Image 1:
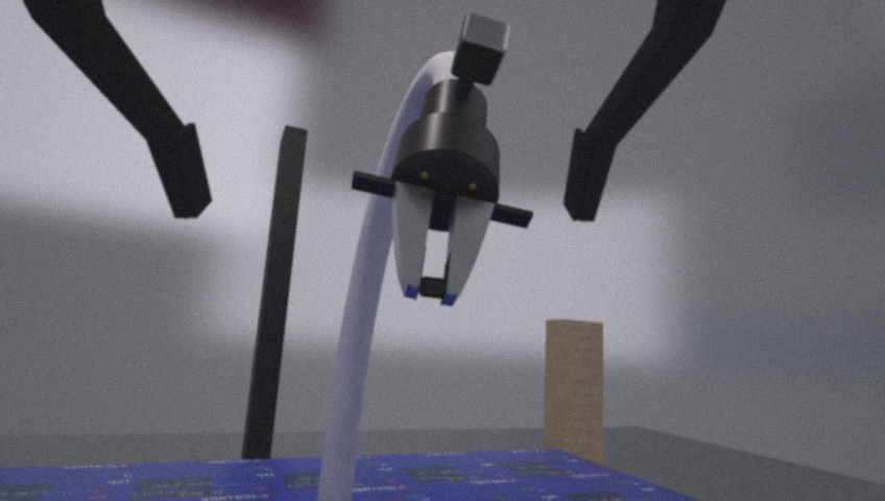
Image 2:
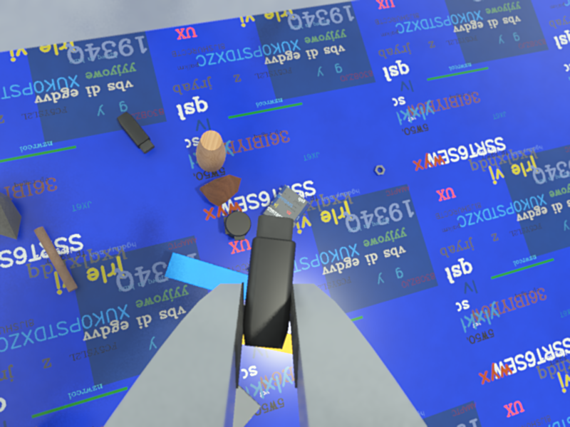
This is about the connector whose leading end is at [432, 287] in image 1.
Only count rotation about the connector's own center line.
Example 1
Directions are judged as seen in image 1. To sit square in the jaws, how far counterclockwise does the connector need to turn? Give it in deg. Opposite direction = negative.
-5
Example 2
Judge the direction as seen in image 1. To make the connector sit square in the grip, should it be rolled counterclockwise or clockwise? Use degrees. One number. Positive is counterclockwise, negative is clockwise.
-5
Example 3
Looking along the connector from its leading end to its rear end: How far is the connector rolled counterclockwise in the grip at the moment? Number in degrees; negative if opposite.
5
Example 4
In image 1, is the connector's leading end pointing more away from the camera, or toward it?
Toward
